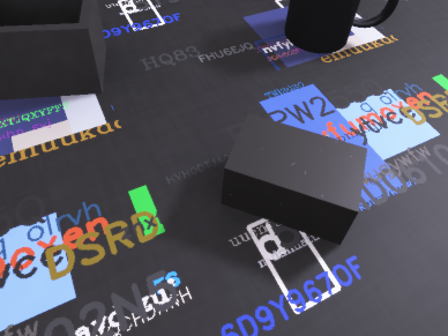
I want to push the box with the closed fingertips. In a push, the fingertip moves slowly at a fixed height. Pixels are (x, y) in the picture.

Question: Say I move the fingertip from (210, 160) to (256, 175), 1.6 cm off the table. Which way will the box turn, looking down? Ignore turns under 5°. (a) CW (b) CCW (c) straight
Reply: c
